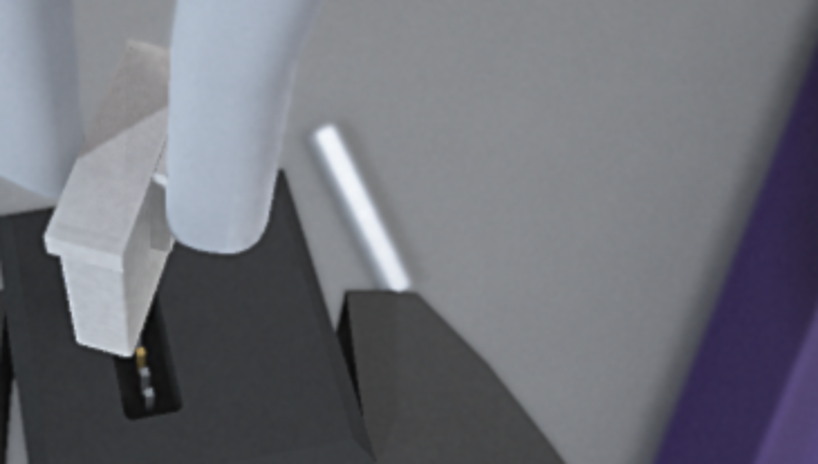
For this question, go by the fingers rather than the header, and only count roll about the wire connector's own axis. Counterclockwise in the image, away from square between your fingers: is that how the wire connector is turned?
Yes

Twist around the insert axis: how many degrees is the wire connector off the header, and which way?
29°, clockwise

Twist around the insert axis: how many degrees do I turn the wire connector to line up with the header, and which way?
29°, counterclockwise

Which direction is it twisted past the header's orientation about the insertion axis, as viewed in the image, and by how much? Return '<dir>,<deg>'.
clockwise,29
